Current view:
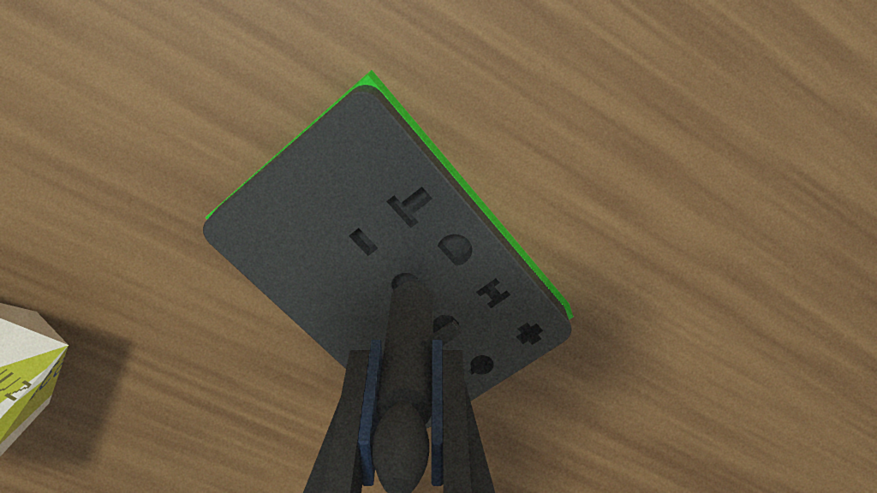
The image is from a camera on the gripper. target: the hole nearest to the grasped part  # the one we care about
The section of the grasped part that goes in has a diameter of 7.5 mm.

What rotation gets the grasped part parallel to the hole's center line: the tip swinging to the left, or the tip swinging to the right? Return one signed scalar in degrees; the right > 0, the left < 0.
0

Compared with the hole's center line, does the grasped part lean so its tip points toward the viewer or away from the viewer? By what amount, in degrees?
0°

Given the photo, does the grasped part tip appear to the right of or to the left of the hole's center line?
Right

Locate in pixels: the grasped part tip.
(413, 290)

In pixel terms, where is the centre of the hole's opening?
(405, 285)

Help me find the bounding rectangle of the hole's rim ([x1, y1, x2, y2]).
[391, 273, 419, 297]

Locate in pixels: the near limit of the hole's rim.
(406, 273)

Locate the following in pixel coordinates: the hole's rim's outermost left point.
(391, 284)

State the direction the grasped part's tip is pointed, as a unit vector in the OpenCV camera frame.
[0.00, -0.43, 0.90]

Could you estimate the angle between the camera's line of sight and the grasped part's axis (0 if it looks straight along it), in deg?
30

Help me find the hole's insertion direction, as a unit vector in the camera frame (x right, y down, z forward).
[0.00, -0.43, 0.90]

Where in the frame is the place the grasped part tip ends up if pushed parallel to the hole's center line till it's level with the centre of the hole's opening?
(413, 285)

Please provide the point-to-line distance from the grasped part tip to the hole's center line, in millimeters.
2.2
